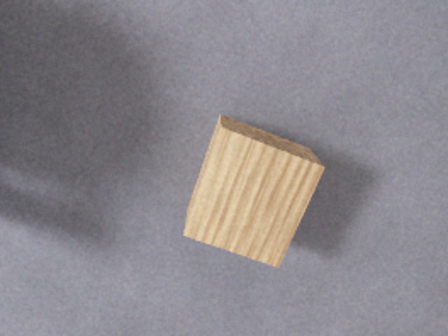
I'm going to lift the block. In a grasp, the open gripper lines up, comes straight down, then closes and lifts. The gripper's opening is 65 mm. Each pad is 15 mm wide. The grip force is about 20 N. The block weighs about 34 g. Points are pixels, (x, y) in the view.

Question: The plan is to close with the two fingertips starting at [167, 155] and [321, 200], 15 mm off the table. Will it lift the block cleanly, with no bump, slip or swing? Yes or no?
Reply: Yes
